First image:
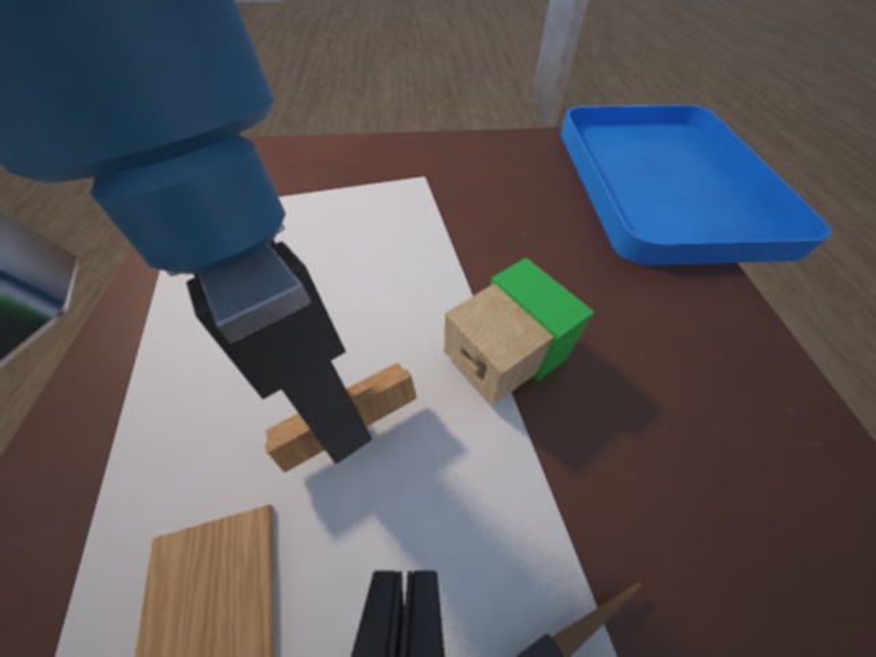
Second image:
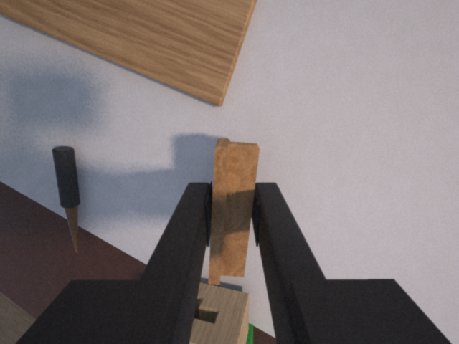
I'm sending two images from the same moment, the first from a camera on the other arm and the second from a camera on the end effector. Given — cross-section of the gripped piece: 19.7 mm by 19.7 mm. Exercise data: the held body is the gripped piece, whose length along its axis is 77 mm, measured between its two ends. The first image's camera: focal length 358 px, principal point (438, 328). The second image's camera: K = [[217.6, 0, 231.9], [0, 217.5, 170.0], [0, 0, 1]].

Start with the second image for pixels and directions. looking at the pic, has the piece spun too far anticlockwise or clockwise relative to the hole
anticlockwise

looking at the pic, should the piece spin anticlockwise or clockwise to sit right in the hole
clockwise

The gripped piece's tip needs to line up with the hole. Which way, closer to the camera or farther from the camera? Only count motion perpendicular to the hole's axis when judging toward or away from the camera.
Farther

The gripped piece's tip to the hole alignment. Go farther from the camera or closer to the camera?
Farther

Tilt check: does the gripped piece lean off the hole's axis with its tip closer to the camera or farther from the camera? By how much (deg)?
2° farther

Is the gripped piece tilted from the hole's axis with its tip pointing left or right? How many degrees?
4° left

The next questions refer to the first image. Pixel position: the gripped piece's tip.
(407, 376)

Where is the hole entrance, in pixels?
(472, 362)

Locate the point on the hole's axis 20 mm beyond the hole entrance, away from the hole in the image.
(444, 381)

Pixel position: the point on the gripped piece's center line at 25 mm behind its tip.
(366, 397)

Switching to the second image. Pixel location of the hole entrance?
(201, 312)

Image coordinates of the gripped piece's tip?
(226, 272)

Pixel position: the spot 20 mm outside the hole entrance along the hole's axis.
(199, 288)

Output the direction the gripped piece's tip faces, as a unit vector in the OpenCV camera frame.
[-0.08, 0.94, 0.34]

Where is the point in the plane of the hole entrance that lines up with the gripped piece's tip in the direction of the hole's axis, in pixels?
(227, 315)

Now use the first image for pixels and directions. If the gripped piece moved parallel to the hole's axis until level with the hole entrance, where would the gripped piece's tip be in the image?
(454, 345)

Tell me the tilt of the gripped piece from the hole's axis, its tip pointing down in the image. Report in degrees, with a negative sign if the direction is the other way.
5

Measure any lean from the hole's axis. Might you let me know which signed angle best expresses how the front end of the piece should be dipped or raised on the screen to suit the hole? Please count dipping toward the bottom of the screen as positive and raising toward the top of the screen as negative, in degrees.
-5°
